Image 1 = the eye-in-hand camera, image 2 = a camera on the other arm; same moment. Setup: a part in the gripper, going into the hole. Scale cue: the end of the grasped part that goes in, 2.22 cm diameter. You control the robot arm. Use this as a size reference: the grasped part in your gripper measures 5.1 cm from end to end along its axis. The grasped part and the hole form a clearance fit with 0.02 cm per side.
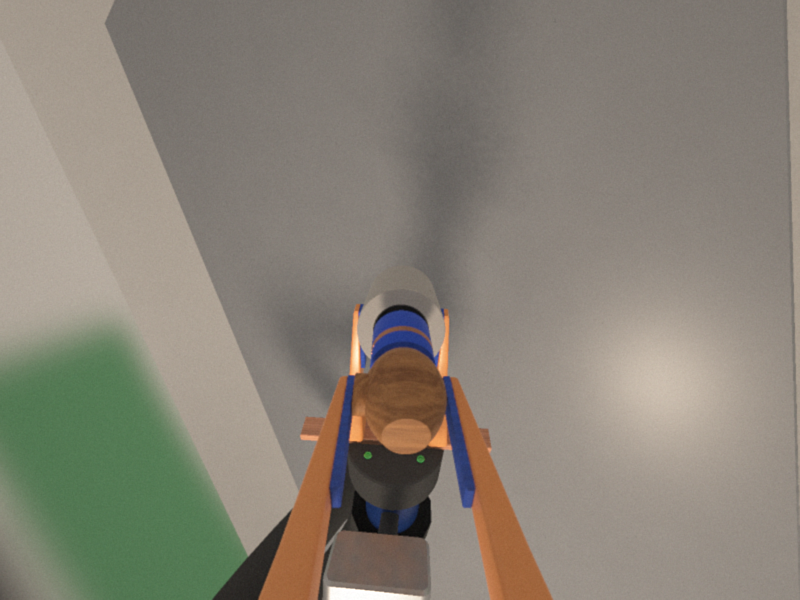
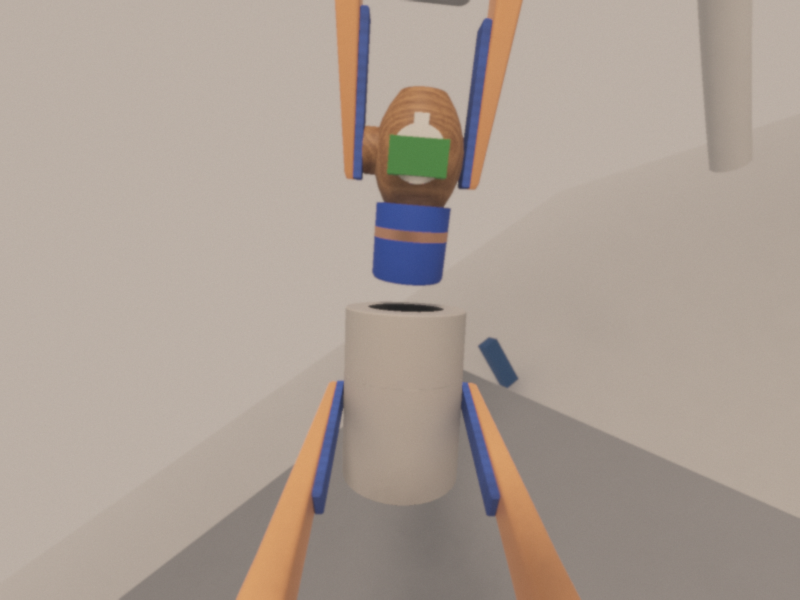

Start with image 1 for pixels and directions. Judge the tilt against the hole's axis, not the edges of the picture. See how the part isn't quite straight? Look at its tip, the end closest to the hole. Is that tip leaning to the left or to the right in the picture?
Left
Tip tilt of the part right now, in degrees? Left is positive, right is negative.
+2.2°
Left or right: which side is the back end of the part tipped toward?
Right
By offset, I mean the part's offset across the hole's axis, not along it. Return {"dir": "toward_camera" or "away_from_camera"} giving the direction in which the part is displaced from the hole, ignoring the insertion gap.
{"dir": "toward_camera"}
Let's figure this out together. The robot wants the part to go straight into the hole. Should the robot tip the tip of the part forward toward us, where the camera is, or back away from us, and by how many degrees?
Back away from us, 11.0 degrees.
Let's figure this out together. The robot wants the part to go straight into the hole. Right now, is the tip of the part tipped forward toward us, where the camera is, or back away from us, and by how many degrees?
Forward toward us, 11.0 degrees.
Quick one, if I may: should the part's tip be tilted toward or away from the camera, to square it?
Away
